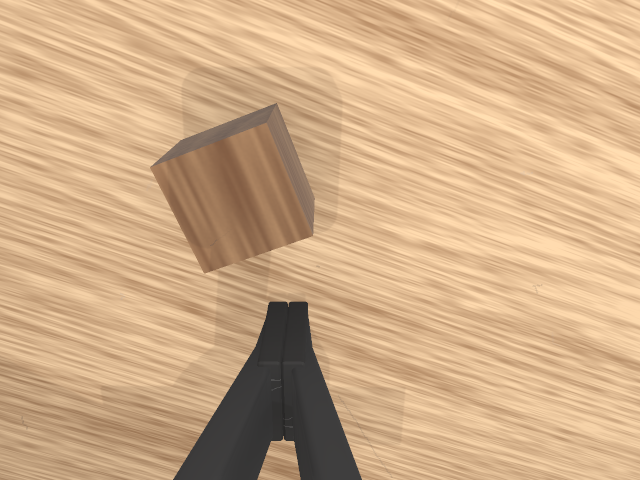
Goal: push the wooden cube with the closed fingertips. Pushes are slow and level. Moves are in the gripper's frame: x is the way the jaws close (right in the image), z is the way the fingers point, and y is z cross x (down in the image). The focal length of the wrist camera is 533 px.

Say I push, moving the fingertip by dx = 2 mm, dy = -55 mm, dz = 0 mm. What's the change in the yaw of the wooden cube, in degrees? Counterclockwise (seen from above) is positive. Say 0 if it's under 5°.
49

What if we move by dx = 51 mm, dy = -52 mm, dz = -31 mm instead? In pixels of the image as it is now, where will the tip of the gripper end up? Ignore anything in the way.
(512, 210)
